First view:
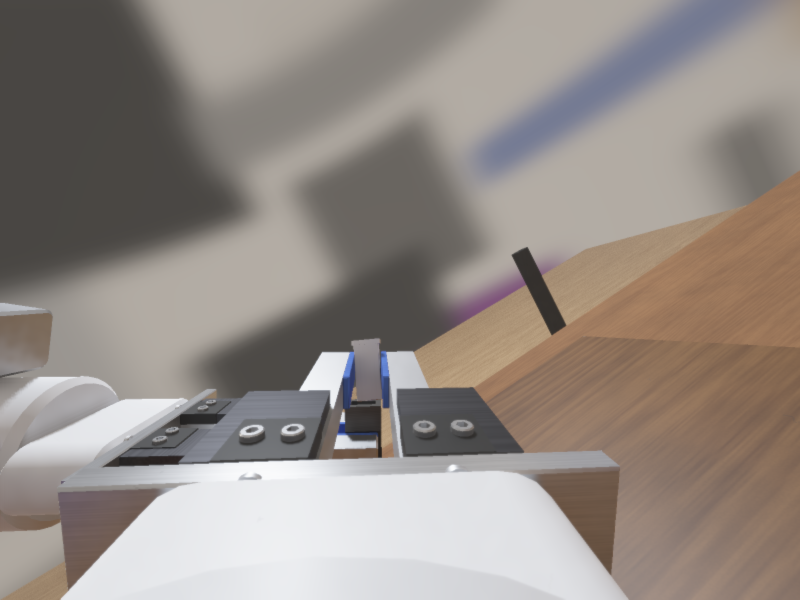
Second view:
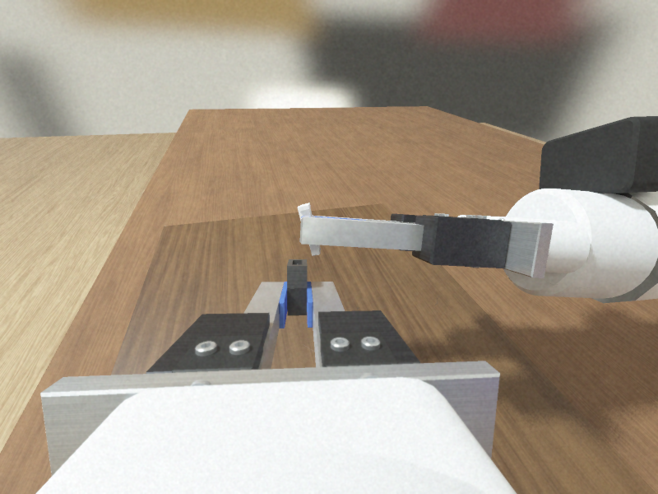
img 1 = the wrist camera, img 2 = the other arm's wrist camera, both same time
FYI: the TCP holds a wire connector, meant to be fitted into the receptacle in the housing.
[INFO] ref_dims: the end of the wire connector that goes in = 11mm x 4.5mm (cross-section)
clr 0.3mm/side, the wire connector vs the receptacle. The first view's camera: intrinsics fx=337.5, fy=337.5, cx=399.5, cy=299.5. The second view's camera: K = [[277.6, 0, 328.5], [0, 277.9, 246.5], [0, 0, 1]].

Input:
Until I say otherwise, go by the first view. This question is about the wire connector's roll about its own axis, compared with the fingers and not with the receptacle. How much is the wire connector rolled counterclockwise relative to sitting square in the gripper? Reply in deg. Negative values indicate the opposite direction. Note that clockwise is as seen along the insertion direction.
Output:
-6
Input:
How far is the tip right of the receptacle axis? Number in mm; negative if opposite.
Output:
3.1
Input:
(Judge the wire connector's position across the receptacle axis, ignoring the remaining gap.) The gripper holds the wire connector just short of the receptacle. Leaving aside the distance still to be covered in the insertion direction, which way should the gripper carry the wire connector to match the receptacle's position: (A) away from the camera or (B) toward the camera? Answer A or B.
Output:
A
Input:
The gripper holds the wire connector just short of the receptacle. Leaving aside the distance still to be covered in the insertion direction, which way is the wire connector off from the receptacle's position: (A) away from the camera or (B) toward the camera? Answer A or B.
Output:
B
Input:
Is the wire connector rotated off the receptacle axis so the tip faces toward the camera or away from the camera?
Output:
toward
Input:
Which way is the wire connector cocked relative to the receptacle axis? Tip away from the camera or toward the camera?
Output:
toward
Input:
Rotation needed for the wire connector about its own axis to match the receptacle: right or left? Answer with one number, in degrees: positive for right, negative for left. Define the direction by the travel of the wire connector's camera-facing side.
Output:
5
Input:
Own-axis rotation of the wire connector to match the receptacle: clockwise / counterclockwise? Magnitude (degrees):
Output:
5° counterclockwise
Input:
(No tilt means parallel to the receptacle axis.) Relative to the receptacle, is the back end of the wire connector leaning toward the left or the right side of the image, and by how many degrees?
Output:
Toward the left side, 3 degrees
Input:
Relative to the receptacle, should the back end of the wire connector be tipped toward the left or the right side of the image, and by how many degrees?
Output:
Toward the right side, 3 degrees
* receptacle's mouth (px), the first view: (363, 402)
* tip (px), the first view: (370, 400)
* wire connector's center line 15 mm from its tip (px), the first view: (367, 365)
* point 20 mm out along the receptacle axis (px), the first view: (362, 360)
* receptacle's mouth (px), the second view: (297, 262)
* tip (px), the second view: (316, 252)
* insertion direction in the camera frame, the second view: [-0.02, 0.99, 0.15]
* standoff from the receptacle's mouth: 4.6 mm
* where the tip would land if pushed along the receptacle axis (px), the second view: (316, 261)
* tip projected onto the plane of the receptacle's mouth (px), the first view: (370, 410)
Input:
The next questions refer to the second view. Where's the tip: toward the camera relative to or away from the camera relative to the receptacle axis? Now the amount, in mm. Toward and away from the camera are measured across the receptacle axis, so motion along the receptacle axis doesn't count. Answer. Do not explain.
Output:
3.6 mm away
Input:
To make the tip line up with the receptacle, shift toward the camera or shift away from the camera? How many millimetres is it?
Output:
3.6 mm toward
